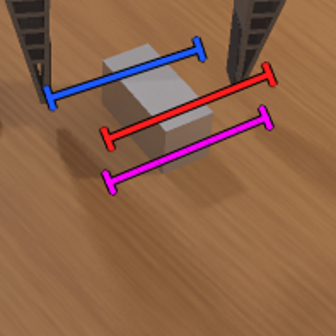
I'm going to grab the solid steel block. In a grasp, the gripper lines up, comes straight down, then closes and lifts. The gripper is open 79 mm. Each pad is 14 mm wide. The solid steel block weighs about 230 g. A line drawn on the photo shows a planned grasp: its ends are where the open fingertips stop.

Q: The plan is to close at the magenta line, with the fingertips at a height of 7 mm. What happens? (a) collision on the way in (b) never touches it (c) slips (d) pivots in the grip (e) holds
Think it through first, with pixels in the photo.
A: Open fingertips: (109, 182) and (265, 117)
Way in: clear.
The fingers overlap it by 18 mm from their tips.
Width at the pads: 23 mm
Once gripped, the pads press on it head-on.
Weight: about 230 g
Center of mass: (155, 107), 23 mm horizontally from the middle of where it's gripped
The pads can hold that.
Answer: e
